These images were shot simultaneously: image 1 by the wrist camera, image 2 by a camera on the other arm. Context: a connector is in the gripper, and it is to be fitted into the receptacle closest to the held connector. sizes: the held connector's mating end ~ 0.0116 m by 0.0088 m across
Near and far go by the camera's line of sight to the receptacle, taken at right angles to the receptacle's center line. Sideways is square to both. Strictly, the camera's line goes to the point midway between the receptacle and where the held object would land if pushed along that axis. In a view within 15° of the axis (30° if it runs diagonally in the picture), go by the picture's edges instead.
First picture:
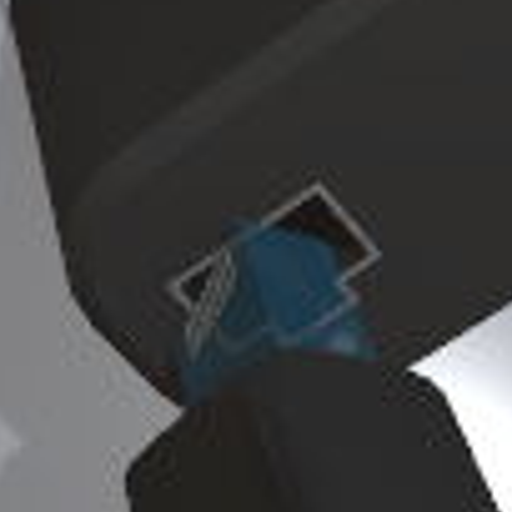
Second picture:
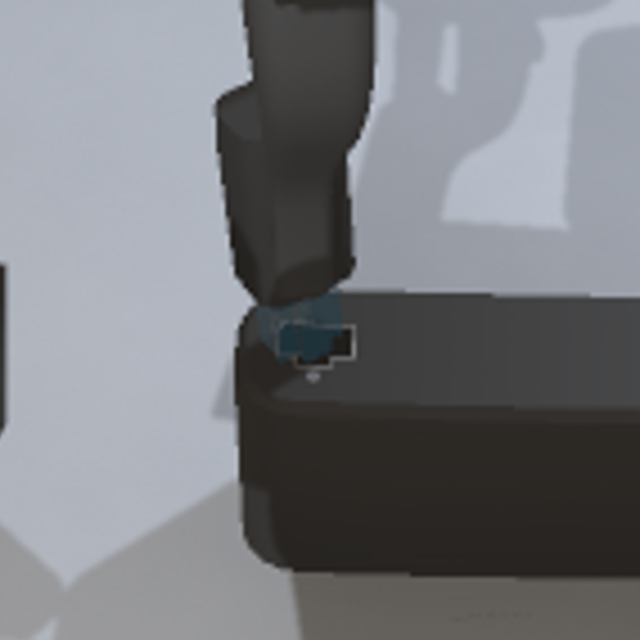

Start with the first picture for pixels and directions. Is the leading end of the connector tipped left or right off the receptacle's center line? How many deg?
Right, 3°
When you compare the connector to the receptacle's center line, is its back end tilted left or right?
Left
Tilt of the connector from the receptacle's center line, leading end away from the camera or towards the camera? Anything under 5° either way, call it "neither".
neither
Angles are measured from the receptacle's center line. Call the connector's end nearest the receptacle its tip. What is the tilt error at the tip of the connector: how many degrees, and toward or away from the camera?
3° toward the camera
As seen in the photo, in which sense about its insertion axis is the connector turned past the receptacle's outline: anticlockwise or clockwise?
anticlockwise
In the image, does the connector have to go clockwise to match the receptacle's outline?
Yes.
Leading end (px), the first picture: x=247, y=291
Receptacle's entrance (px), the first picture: x=273, y=270
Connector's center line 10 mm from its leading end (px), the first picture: x=281, y=397
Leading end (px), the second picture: x=302, y=336
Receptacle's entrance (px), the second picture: x=316, y=340
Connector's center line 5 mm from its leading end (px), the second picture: x=299, y=315
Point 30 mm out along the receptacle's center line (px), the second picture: x=315, y=198
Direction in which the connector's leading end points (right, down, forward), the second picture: [0.06, 0.76, 0.64]
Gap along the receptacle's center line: 1 mm
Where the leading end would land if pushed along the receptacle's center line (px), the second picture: x=302, y=339
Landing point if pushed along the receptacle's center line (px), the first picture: x=245, y=286
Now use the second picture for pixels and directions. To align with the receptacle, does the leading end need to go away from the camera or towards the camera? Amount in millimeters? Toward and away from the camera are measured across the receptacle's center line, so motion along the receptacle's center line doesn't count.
0 mm
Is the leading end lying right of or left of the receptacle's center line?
Left
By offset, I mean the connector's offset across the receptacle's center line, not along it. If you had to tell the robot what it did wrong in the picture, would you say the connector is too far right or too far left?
I'd say it's too far left.
